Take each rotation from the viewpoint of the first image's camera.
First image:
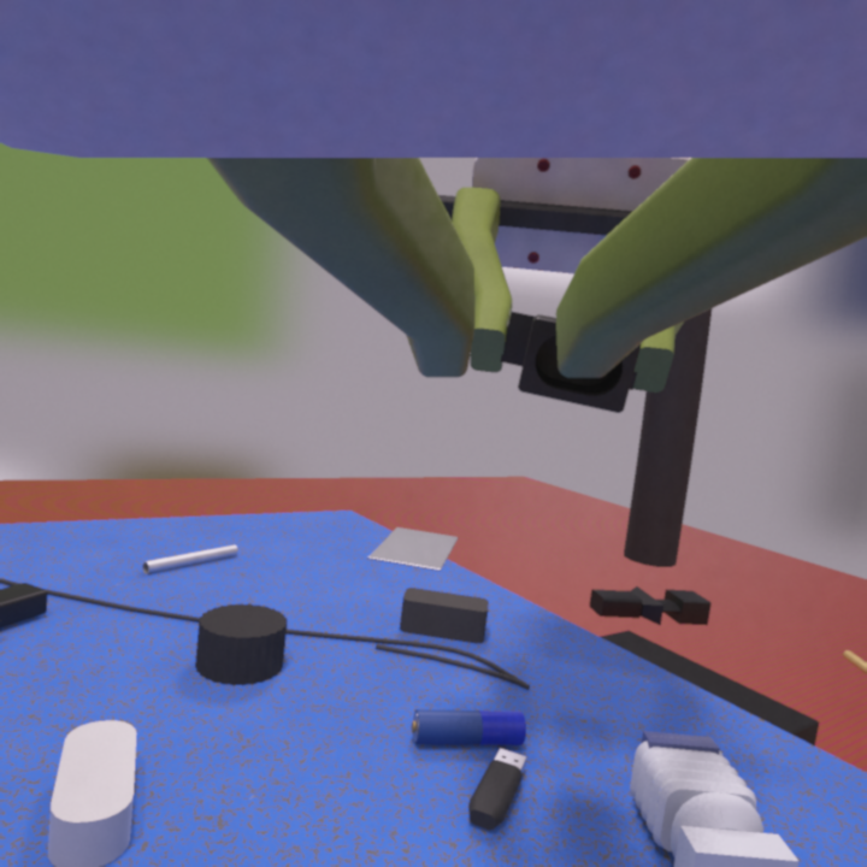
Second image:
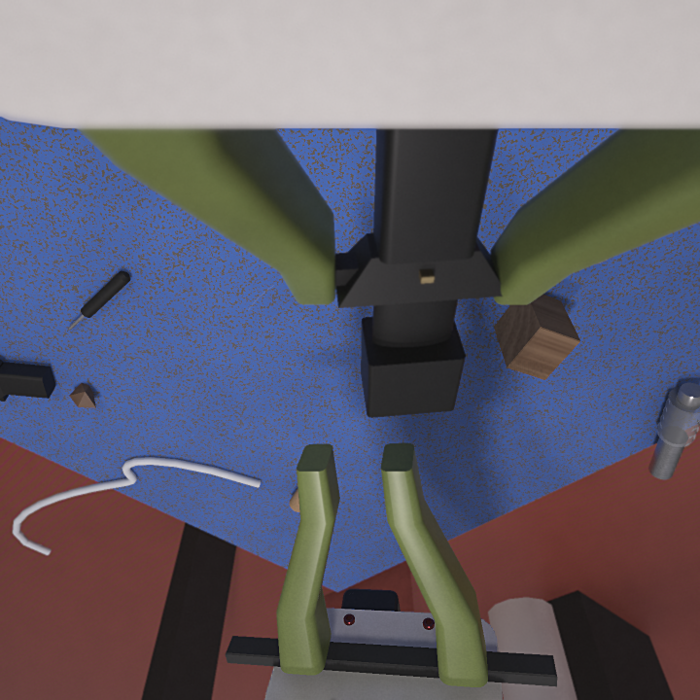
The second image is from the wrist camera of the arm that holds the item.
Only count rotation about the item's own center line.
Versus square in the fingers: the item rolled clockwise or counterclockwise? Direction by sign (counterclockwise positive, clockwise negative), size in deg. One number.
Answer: -5.4
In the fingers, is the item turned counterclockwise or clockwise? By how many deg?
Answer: 5.4° clockwise
